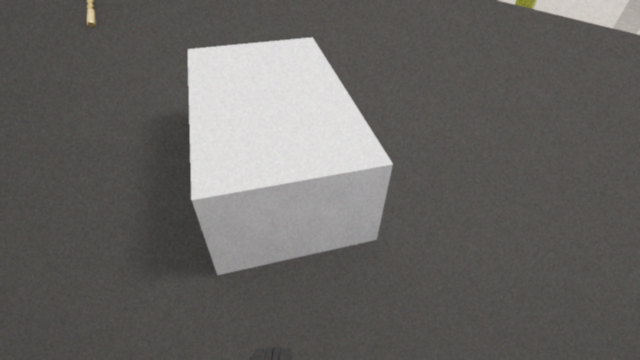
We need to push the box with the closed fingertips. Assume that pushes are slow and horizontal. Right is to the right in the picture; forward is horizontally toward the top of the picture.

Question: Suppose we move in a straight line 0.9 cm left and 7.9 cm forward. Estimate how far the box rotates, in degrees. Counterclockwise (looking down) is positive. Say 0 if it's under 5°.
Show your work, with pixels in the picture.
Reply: The push goes from [274, 359] to [269, 161].
In the picture, it goes mostly up.
The center of mass is at [273, 135]. Projected to the push's height, it's at [270, 108].
The push's line passes through the center of mass.
Pushing up, through the center of mass, slides it with almost no turn.
Answer: 0
